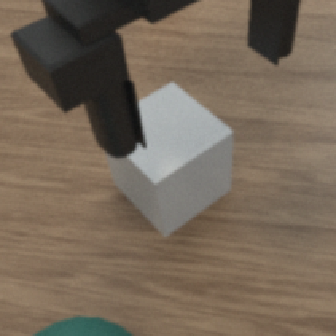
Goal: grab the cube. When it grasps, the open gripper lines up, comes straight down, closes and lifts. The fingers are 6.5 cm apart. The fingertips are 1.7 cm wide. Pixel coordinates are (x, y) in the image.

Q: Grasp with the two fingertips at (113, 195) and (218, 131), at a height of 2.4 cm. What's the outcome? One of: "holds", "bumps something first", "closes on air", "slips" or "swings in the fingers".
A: holds
